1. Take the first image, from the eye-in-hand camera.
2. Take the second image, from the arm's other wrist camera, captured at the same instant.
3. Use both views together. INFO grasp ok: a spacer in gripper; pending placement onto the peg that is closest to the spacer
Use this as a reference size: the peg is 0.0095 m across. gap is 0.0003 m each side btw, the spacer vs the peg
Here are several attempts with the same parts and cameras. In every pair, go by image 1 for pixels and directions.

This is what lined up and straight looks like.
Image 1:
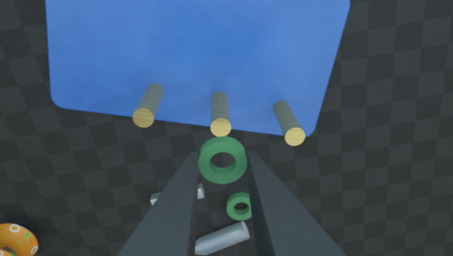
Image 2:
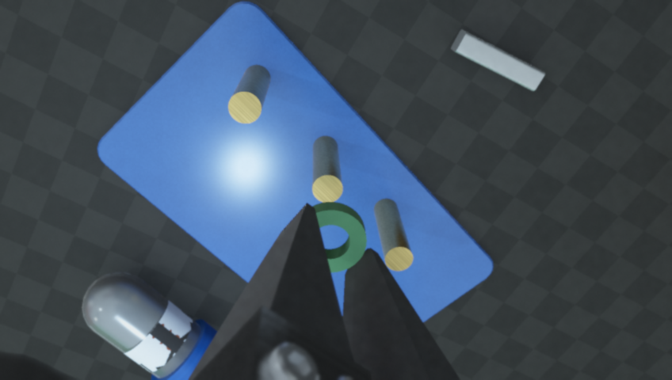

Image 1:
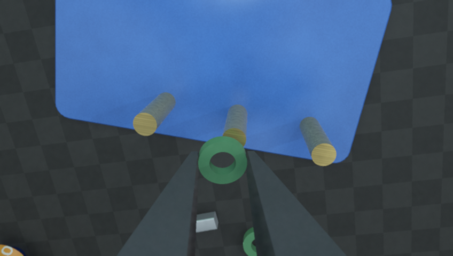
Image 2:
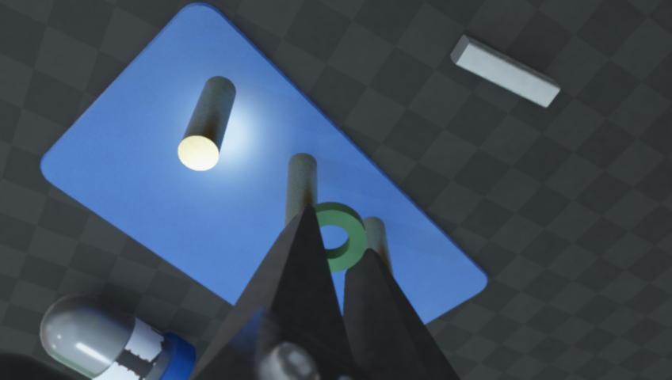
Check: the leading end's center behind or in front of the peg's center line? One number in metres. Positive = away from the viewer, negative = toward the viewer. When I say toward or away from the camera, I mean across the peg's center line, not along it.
0.007
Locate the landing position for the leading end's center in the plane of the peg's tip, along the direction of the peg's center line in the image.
[222, 155]

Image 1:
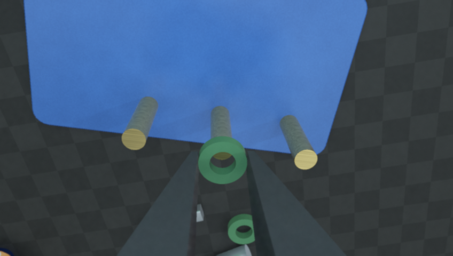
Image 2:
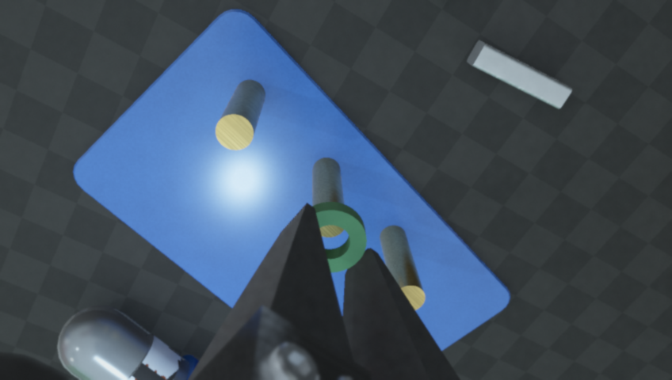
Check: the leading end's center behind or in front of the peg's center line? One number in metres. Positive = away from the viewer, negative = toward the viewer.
0.000
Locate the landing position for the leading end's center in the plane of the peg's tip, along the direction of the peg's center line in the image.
[222, 150]

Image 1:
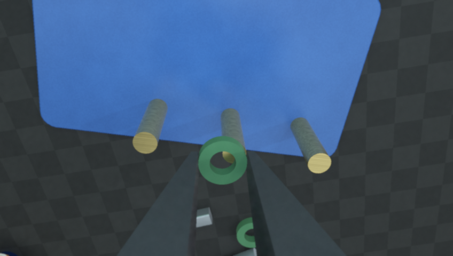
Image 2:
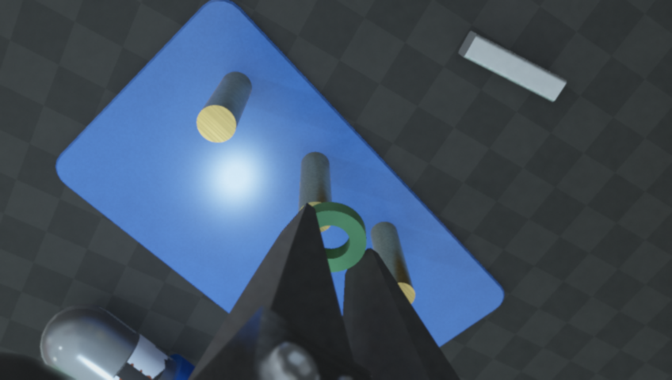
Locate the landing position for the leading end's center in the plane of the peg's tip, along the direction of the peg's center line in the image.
[221, 153]
